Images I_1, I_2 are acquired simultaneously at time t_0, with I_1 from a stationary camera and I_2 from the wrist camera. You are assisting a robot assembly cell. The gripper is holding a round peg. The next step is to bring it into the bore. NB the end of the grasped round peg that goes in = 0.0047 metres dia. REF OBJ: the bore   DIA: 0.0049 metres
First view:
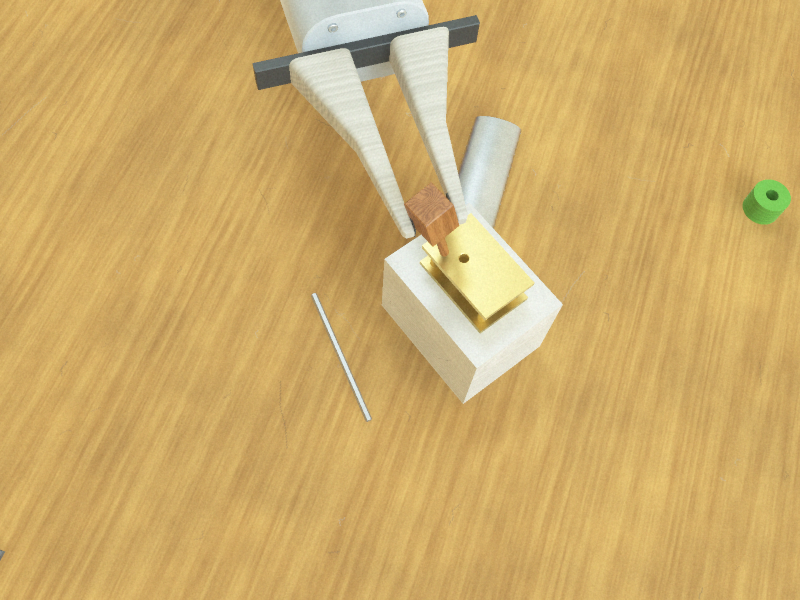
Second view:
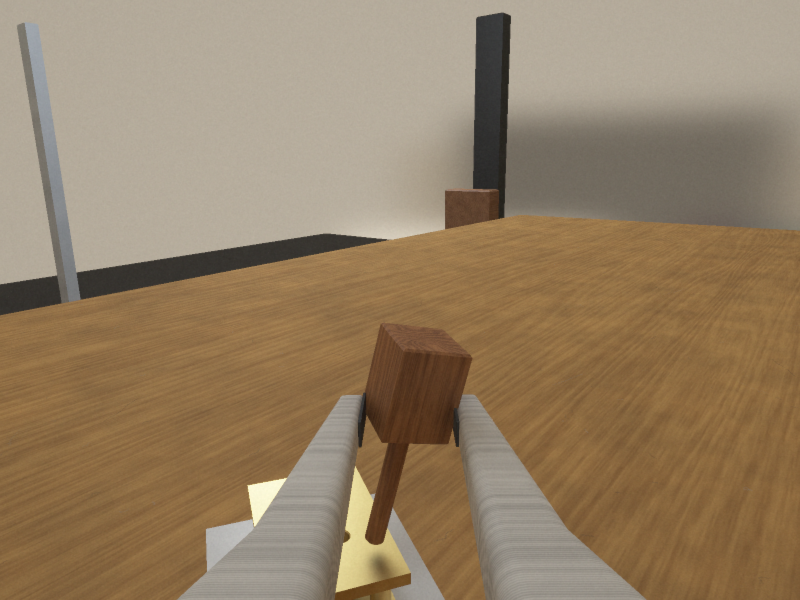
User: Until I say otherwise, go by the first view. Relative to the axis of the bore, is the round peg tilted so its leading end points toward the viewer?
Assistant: no

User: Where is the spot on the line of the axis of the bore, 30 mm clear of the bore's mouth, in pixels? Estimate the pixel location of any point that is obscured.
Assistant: x=471, y=227

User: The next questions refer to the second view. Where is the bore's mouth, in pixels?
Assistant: x=339, y=536

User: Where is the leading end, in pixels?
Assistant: x=374, y=539

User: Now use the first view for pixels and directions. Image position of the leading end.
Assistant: x=444, y=252

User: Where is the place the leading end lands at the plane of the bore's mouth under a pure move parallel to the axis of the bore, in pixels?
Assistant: x=444, y=254

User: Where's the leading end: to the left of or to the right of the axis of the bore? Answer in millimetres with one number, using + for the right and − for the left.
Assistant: -9.8

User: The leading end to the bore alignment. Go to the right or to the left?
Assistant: right

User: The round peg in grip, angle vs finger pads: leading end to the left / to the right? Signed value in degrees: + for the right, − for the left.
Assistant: 14

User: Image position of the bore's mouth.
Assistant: x=463, y=258

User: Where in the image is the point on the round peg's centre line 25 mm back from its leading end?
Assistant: x=437, y=230

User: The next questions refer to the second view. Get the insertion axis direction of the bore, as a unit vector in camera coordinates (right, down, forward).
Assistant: [0.01, 0.97, 0.25]

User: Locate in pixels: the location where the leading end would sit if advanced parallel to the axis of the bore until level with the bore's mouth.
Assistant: x=374, y=548

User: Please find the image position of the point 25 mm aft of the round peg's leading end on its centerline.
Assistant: x=397, y=446

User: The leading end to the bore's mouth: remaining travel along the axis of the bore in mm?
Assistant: 2.5 mm

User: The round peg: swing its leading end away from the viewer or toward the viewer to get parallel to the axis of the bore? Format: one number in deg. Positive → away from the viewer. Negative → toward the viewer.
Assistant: -2
